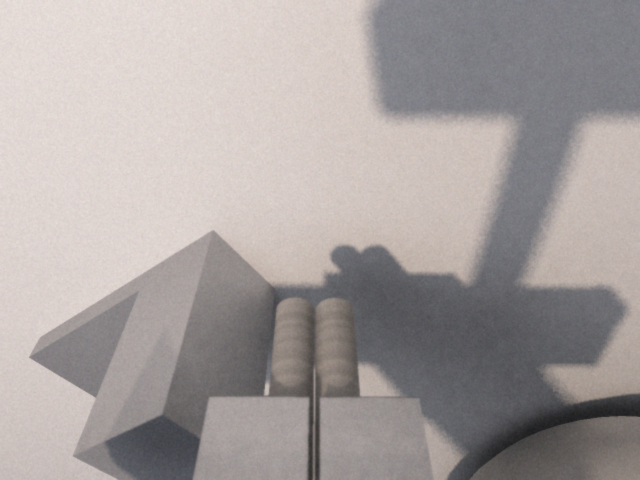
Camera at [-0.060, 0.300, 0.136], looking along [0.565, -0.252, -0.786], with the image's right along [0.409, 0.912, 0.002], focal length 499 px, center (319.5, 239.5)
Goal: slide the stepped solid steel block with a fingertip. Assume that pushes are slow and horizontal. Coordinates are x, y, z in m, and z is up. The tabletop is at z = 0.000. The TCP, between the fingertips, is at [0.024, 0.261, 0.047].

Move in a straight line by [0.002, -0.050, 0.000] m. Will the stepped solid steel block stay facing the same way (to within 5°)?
No.

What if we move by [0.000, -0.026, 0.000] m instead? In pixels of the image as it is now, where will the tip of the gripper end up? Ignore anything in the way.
[226, 338]

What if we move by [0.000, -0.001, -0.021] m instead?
[313, 258]

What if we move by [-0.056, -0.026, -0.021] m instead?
[117, 127]

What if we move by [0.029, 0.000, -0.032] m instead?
[351, 296]
